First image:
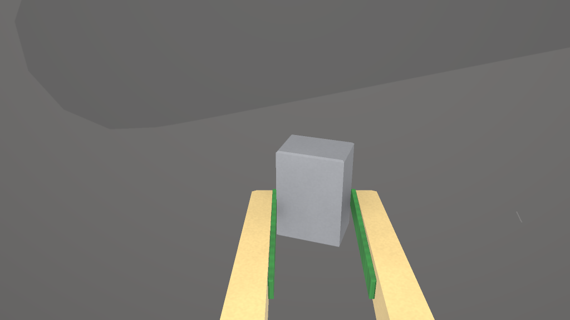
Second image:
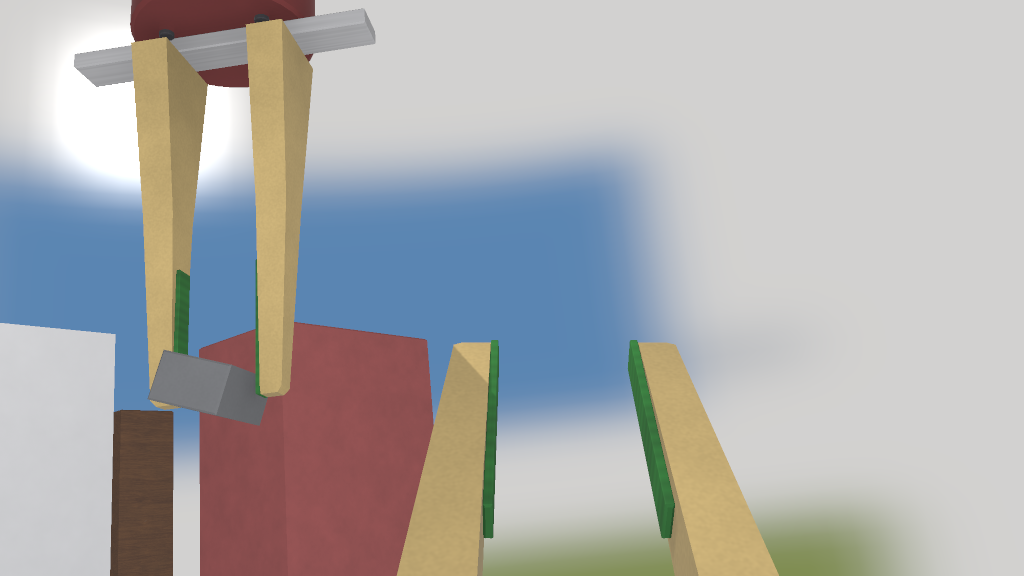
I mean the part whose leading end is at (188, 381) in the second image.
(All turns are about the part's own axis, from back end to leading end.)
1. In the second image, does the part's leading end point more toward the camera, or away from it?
Toward
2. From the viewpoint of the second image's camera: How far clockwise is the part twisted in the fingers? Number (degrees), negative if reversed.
18.9
